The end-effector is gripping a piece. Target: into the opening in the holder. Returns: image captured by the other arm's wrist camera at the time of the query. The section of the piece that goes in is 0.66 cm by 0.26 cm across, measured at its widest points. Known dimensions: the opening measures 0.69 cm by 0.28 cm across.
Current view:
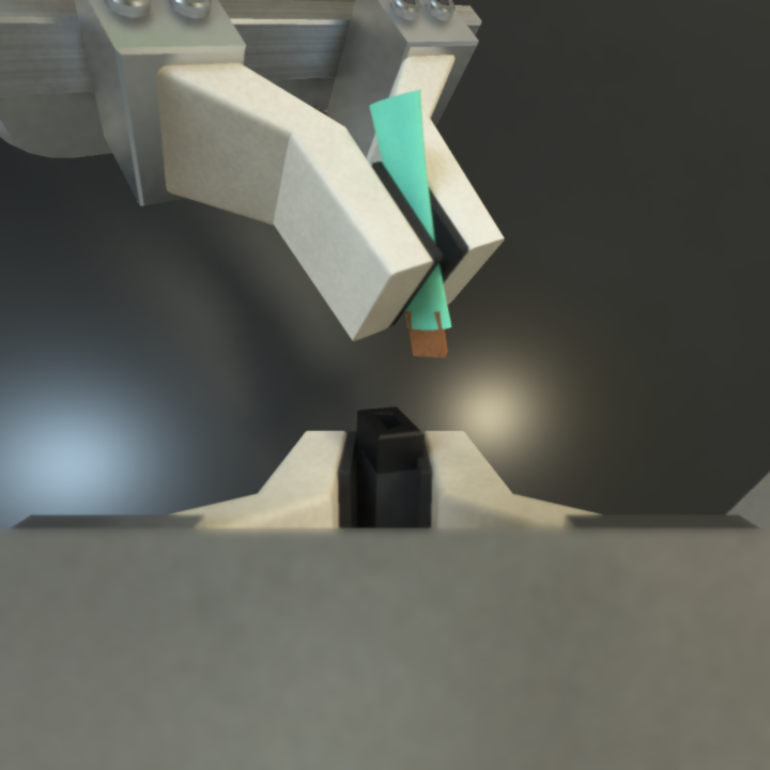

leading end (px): (432, 354)
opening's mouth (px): (389, 419)
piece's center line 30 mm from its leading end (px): (404, 167)
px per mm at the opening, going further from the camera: 2.4
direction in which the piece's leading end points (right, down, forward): [0.18, 0.90, 0.39]
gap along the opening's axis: 8 mm
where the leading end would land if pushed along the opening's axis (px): (429, 399)
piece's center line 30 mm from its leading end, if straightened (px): (445, 165)

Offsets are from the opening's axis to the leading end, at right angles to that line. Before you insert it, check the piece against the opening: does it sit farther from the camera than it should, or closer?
Farther

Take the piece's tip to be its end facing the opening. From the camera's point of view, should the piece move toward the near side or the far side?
Toward the near side.

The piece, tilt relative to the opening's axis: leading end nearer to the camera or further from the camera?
further

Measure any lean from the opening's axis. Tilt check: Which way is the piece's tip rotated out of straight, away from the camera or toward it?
The tip is rotated 6° away from the camera.

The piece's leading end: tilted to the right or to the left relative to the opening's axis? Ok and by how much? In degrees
right, 12 deg

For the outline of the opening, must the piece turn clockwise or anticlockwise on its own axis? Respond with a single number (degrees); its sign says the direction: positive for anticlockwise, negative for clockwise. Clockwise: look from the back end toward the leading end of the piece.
-36

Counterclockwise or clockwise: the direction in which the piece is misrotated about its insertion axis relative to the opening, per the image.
counterclockwise
